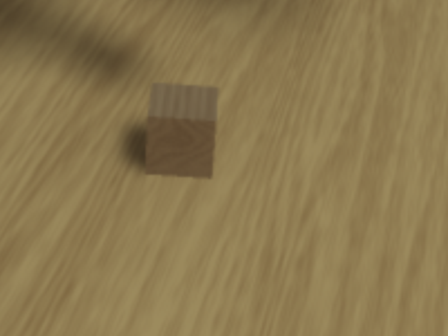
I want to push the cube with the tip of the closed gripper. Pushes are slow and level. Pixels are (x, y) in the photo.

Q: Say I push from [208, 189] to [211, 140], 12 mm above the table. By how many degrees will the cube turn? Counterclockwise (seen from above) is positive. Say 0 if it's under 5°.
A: 47
